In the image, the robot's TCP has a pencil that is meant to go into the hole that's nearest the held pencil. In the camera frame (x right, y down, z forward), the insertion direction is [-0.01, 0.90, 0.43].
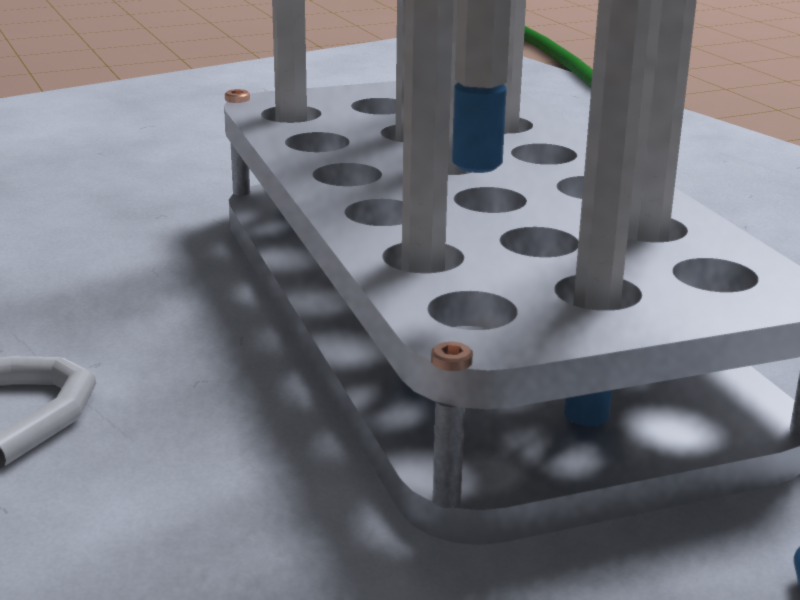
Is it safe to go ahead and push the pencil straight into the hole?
Yes. It's lined up and straight, so guide it straight in.
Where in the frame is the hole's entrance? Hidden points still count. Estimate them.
(472,309)
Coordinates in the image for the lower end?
(477,166)
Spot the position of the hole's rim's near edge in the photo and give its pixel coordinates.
(471,330)
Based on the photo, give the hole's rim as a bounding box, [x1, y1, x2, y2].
[427, 290, 517, 330]
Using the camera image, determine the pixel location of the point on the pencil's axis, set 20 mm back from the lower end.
(481,51)
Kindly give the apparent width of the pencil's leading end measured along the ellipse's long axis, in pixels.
39 px
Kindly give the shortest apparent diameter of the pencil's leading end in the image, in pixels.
13 px
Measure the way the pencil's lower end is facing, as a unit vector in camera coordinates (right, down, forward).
[-0.01, 0.90, 0.43]
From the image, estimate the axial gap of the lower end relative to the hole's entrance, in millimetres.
26.6 mm
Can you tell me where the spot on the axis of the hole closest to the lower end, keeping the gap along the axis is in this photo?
(478,169)
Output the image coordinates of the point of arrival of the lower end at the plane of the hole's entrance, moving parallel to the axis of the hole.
(471,305)
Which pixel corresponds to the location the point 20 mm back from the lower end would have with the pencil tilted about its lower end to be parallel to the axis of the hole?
(482,51)
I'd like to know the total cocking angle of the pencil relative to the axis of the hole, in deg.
0 deg
